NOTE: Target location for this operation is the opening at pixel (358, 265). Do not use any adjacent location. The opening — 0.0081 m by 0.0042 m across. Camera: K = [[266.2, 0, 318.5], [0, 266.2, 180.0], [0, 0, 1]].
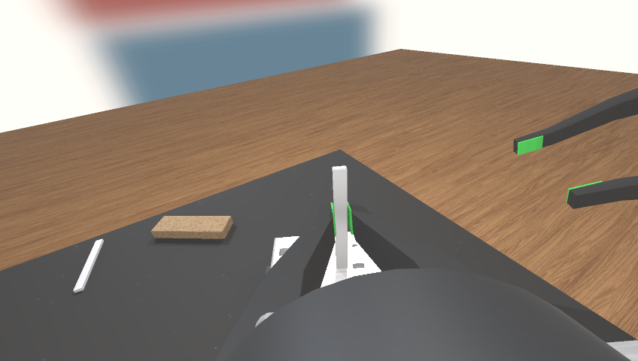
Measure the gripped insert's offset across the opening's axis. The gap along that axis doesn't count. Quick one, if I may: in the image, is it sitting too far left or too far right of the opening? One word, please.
left
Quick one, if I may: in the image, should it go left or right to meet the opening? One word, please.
right
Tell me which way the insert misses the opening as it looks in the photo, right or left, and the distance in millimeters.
Left, 12 millimeters
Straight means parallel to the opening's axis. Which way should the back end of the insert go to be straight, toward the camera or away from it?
Toward the camera, by 2.0°.
